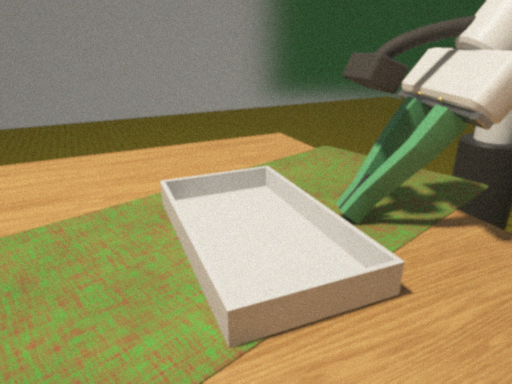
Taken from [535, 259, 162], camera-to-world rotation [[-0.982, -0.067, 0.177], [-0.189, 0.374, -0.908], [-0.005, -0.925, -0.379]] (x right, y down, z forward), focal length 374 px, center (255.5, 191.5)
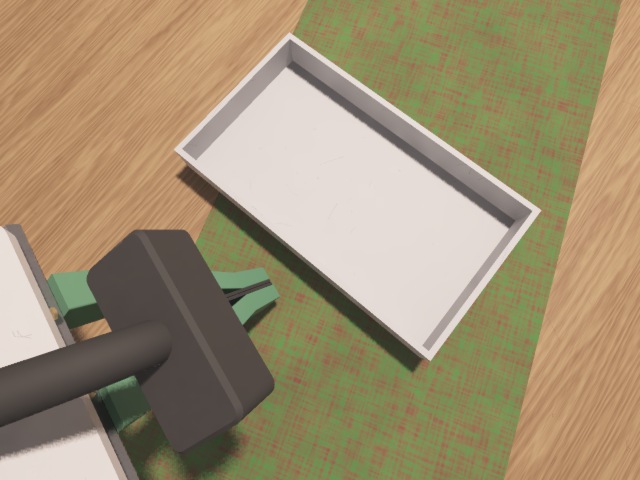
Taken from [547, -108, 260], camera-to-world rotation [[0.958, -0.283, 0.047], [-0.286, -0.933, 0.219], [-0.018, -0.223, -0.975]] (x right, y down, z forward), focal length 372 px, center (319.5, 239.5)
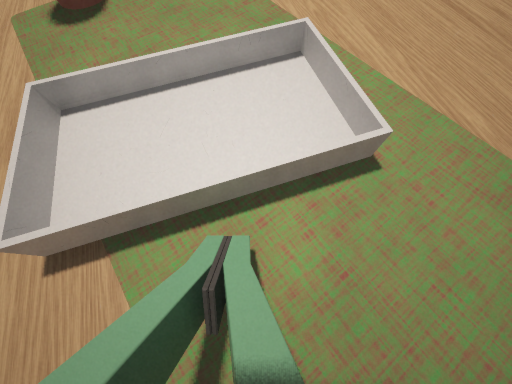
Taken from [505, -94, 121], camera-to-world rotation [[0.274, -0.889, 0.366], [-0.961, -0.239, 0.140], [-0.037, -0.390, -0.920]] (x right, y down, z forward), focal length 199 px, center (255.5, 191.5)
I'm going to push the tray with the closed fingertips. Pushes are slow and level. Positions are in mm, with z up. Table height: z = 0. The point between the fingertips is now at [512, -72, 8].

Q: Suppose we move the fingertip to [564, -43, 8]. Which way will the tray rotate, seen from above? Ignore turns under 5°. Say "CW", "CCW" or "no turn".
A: no turn

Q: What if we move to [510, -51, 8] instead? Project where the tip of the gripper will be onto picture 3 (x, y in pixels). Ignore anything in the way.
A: [192, 245]

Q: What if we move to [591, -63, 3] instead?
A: [253, 139]

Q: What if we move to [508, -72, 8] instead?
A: [226, 260]
